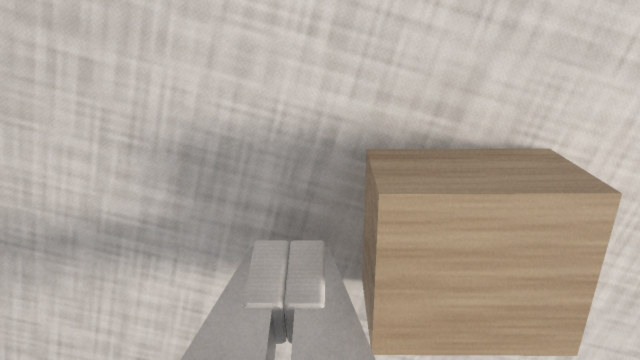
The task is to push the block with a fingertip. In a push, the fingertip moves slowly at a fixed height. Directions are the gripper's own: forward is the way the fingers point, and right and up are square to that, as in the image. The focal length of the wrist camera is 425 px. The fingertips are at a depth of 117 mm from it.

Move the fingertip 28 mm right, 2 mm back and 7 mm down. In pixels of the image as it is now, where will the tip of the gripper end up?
(392, 282)

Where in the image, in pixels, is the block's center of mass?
(465, 246)

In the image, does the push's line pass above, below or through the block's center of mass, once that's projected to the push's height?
Below it

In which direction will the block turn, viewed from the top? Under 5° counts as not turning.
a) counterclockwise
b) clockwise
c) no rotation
a

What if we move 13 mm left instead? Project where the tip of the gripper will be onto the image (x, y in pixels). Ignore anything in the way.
(244, 259)
